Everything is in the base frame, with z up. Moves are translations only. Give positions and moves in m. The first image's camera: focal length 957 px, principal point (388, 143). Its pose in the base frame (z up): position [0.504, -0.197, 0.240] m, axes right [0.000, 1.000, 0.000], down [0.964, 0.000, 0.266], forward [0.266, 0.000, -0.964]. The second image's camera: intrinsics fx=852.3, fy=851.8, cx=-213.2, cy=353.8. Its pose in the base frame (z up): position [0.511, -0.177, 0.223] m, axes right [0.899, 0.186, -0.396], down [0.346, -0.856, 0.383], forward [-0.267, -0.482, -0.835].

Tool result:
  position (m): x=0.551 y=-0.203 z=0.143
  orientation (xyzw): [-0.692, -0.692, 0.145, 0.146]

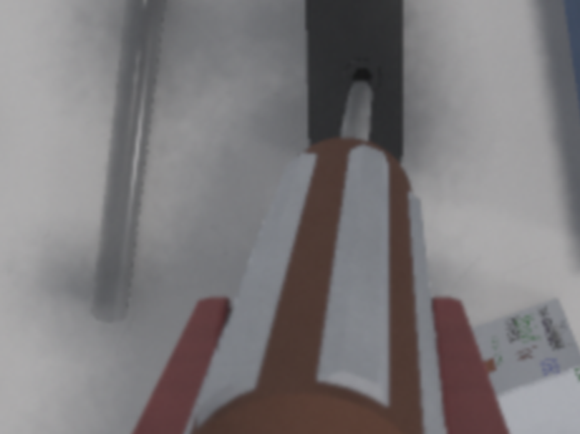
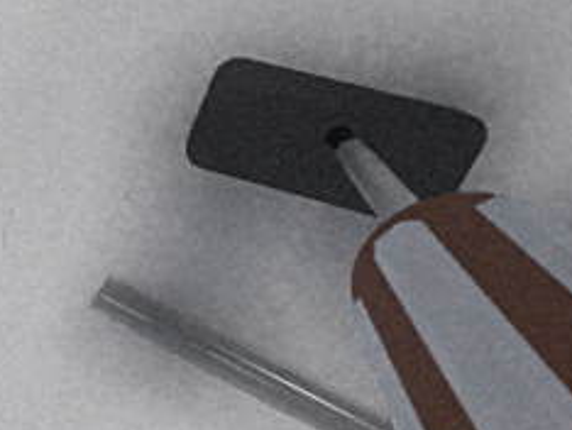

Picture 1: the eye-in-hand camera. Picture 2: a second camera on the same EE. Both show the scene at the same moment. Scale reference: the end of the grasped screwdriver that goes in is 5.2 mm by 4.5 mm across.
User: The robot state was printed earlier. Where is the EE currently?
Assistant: x=0.551 y=-0.203 z=0.143

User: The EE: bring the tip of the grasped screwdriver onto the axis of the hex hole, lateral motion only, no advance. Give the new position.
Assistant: x=0.551 y=-0.203 z=0.143

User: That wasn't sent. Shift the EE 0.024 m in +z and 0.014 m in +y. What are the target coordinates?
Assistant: x=0.551 y=-0.189 z=0.167
